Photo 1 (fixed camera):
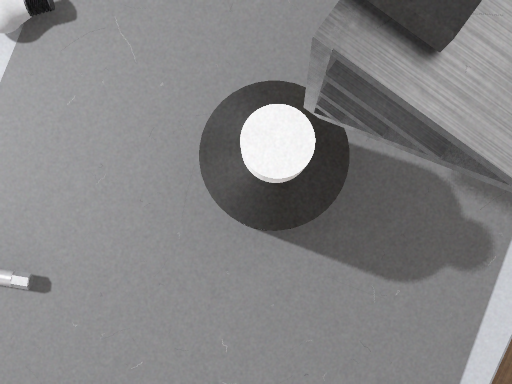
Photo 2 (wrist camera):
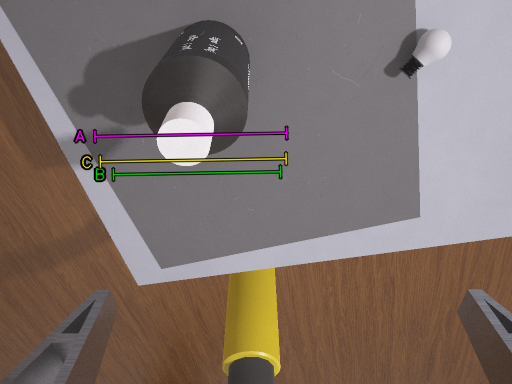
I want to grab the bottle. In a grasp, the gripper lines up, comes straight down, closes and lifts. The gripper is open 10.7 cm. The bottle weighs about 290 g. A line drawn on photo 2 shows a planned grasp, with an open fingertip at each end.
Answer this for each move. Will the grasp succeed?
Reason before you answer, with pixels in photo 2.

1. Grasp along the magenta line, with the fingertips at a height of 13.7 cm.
Open fingertips: (94, 136) and (286, 133)
Way in: clear.
The fingers overlap it by 1.3 cm from their tips.
Width at the pads: 2.7 cm
Once gripped, the pads press on it head-on.
Weight: about 290 g
Center of mass: (203, 86), 0.2 cm horizontally from the middle of where it's gripped
The pads can hold that.
Answer: Yes.
